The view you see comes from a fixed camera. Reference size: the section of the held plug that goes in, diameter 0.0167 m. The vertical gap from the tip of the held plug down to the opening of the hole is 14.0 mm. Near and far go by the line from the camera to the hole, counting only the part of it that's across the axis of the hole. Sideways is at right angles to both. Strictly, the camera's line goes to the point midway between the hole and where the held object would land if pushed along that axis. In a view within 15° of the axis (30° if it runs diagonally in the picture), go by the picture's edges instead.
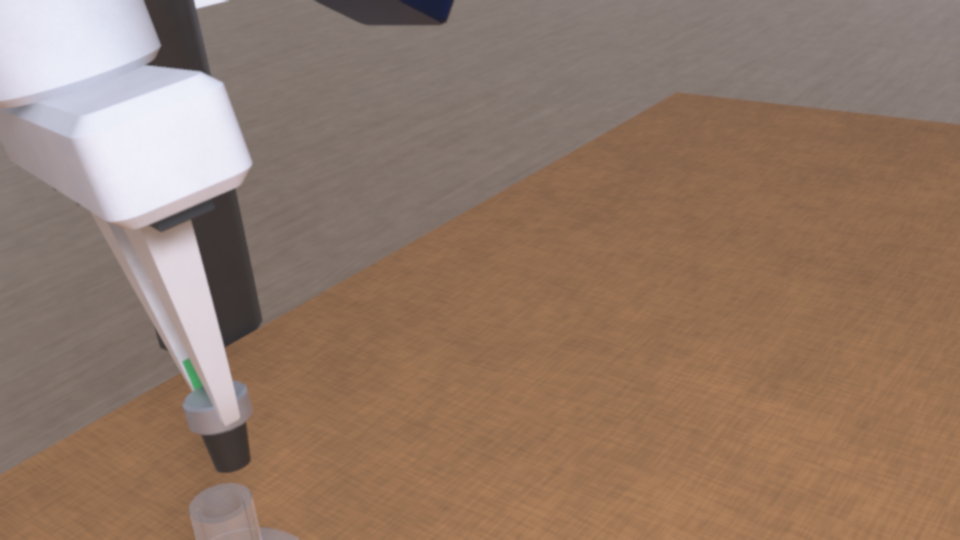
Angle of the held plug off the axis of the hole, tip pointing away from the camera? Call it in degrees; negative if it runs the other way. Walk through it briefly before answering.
If it were straight, the held plug would be seen about 56° from end-on
It's seen about 63° from end-on
Its top leans 63 - 56 = 7° further from the camera, so its tip points nearer to the camera
Final answer: -7
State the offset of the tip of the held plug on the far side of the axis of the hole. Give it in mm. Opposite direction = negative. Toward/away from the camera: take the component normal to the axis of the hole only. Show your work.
Tip at [233, 463], hole at [220, 502]
Gap along the axis ≈ 14.0 mm
Pushed straight in, it lands at [239, 493]
Its miss has a component of 4.1 px further from the camera
Scale that way ≈ 1.57 px/mm
Offset = 4.1 / 1.57 = 2.6 mm
Final answer: +2.6
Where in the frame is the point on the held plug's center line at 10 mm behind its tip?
[226, 440]
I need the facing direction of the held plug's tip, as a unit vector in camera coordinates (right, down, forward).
[0.15, 0.93, 0.34]
